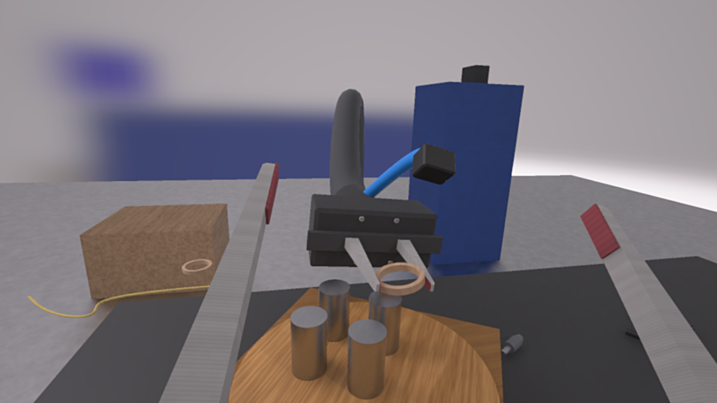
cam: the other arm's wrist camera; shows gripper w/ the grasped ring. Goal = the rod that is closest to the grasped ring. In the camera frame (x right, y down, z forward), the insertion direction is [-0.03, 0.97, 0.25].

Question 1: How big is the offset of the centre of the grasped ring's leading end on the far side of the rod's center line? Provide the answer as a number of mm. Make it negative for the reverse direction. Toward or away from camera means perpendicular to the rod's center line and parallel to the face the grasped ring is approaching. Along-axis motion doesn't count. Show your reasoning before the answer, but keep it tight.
Bottom at [399, 281], rod at [385, 297]
Gap along the axis ≈ 10.0 mm
Pushed straight on, it lands at [398, 293]
Its miss has a component of 5.7 px to the far side
Scale that way ≈ 0.71 px/mm
Offset = 5.7 / 0.71 = 8.0 mm
Answer: +8.0
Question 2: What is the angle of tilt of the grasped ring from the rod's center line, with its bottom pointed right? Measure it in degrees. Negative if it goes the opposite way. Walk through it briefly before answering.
Bottom at [399, 281]
10 mm back along its center line: [398, 269]
If it were straight, that would be at [400, 269]
The difference has a component of 1.8 px left
At about 1.35 px/mm, that's 1.8 / 1.35 = 1.3 mm
Its back end leans asin(1.3 / 10) = 7° that way, so its bottom points right
Answer: +7
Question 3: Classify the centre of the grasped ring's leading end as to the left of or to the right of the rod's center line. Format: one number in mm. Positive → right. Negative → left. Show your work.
Bottom at [399, 281], rod at [385, 297]
Gap along the axis ≈ 10.0 mm
Pushed straight on, it lands at [398, 293]
Its miss has a component of 13.1 px right
Scale that way ≈ 1.34 px/mm
Offset = 13.1 / 1.34 = 9.8 mm
Answer: +9.8
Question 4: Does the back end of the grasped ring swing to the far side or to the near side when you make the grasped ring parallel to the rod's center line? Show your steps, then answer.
Bottom at [399, 281]
10 mm back along its center line: [398, 269]
If it were straight, that would be at [400, 269]
The difference has a component of 0.3 px to the near side
At about 0.61 px/mm, that's 0.3 / 0.61 = 0.5 mm
Its back end leans asin(0.5 / 10) = 3° that way, so its bottom points to the far side
Answer: far side
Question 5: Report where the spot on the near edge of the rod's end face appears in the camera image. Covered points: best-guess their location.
[384, 307]
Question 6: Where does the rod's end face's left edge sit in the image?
[369, 296]
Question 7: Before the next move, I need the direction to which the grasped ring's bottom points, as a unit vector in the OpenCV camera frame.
[0.11, 0.95, 0.28]
